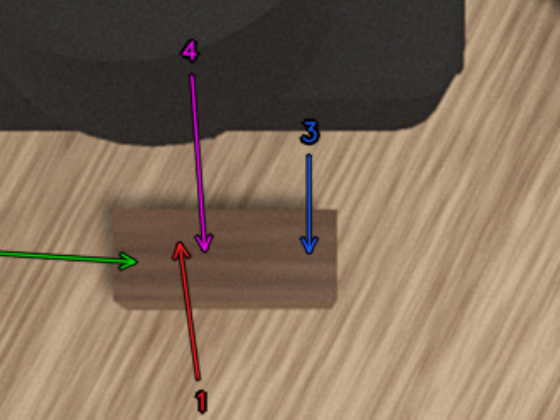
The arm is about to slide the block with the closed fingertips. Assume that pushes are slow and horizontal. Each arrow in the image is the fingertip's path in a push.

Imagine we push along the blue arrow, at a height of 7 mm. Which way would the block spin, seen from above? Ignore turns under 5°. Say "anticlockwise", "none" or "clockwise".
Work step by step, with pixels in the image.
The push goes from [308, 155] to [309, 251].
In the image, it goes mostly down.
The center of mass is at [227, 261].
The push's line passes right of the center of mass.
Pushing down, right of the center of mass, turns it clockwise.
Answer: clockwise
